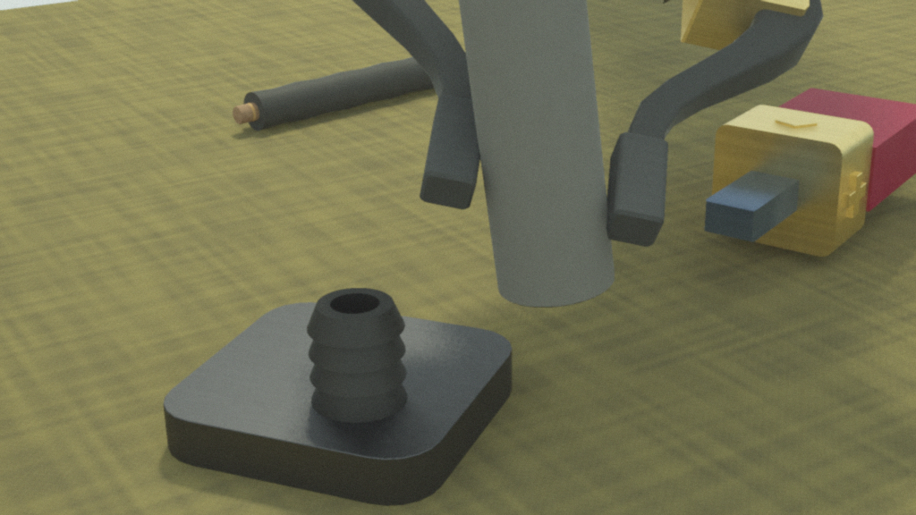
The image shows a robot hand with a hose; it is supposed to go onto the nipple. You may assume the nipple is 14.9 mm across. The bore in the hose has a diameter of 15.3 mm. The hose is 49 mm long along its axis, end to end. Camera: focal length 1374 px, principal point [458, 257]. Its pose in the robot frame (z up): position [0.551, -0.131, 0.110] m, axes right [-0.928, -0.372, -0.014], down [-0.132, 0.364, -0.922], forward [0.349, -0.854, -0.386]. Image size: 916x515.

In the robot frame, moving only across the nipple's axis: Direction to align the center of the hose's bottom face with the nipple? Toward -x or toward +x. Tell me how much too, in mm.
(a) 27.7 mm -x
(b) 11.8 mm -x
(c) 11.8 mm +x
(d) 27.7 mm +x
d

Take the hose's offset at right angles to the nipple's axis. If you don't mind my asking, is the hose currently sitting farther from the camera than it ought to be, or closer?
farther

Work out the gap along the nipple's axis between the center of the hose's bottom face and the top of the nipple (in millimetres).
2.3 mm

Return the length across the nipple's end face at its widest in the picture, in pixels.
77 px

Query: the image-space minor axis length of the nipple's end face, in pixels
32 px

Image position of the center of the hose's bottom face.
[556, 283]

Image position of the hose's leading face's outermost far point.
[552, 262]

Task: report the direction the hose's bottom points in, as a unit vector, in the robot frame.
[-0.12, -0.03, -0.99]

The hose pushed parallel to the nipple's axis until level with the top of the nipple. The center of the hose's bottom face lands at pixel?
[556, 298]

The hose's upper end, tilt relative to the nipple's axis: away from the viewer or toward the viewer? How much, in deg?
away, 1°

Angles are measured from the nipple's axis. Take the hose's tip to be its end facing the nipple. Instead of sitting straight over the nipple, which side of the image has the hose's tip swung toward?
Right

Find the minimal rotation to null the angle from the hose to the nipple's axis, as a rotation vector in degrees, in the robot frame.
[2, -7, 0]

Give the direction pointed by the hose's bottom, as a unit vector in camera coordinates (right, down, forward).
[0.14, 0.92, 0.37]

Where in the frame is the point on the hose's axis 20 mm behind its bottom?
[541, 157]

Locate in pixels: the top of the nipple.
[354, 303]
